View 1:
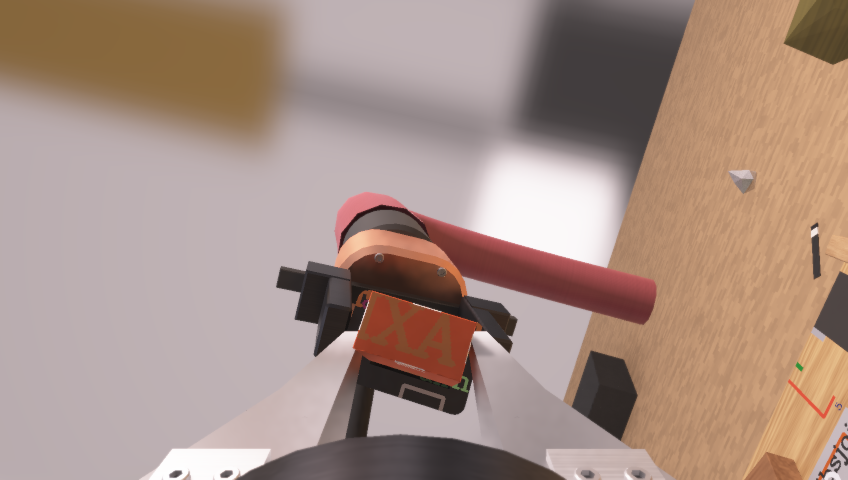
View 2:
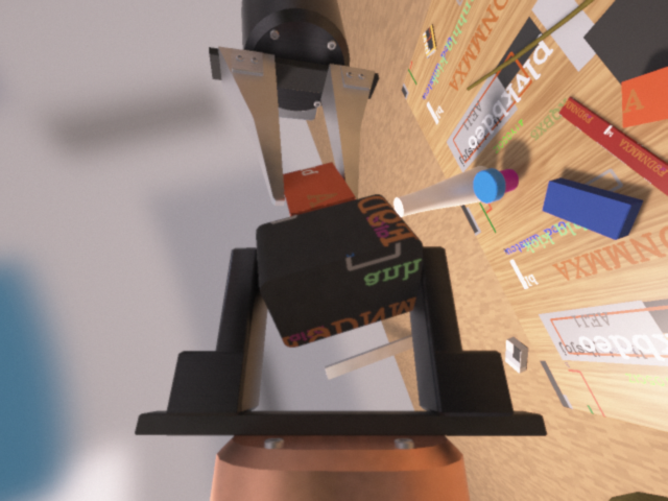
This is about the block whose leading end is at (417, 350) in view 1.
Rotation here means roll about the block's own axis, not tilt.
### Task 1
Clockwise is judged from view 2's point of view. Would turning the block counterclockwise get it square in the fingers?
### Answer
no
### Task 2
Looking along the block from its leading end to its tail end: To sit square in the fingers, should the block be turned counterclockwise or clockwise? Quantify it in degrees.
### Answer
17° clockwise
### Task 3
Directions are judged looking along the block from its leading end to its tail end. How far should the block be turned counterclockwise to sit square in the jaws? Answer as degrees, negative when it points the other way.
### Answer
-17
